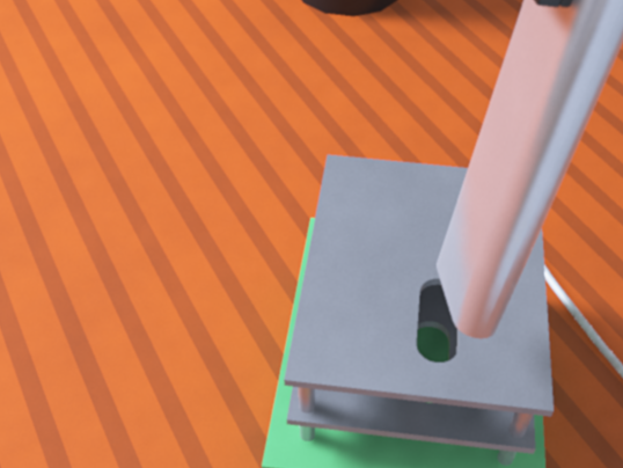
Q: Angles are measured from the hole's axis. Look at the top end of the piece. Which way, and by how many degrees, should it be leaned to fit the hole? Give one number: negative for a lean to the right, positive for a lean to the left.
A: +6°

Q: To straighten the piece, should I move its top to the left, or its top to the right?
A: Top to the left

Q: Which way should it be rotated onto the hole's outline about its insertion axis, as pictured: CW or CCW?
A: CW

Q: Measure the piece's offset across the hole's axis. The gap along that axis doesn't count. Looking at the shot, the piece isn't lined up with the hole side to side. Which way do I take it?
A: Left

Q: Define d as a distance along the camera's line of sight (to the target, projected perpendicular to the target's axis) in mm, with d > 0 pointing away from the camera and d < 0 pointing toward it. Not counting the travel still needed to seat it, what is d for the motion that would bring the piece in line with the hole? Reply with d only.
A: 11

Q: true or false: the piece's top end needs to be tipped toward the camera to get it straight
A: true
